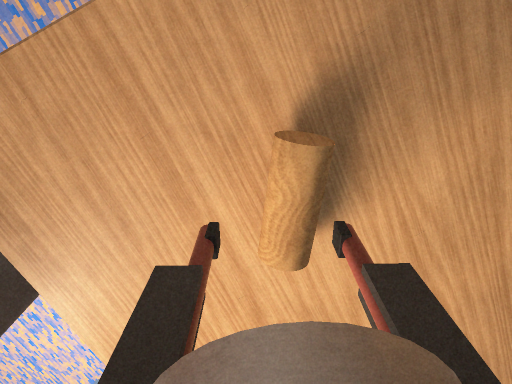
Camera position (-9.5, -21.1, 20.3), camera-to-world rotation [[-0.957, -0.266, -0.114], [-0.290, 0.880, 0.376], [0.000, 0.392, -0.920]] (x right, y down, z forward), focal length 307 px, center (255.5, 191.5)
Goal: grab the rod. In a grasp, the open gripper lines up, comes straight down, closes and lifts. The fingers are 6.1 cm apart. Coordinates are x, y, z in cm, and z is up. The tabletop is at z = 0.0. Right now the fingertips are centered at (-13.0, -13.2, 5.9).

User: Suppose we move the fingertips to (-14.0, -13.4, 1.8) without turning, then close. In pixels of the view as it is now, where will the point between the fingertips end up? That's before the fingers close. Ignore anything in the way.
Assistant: (288, 202)

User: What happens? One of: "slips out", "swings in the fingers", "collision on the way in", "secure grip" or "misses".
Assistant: secure grip

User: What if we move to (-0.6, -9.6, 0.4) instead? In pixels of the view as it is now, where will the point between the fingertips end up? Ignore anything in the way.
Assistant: (87, 191)

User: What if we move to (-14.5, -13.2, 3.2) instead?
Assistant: (297, 217)

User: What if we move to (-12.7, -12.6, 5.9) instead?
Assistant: (268, 240)

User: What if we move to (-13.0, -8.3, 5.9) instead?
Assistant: (250, 300)

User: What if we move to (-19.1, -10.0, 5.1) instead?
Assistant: (351, 292)

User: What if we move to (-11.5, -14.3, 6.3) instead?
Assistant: (255, 210)

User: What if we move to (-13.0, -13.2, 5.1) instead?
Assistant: (275, 226)
